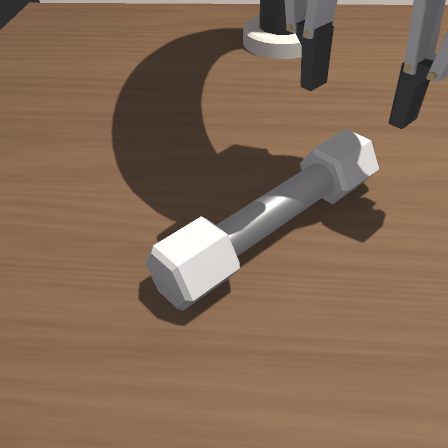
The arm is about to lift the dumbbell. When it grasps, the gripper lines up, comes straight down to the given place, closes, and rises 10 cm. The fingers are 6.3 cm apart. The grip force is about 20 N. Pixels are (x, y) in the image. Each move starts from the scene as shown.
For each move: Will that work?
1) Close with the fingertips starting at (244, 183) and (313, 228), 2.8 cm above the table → No
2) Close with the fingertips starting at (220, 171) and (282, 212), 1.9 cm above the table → No
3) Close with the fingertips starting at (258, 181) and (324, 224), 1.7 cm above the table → Yes
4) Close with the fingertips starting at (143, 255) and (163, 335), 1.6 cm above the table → No
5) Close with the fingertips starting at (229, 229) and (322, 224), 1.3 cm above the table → No
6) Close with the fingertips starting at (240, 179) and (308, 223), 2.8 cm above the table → No
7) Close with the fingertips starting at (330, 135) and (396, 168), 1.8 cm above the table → No
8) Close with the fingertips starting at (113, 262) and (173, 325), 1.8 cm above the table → No
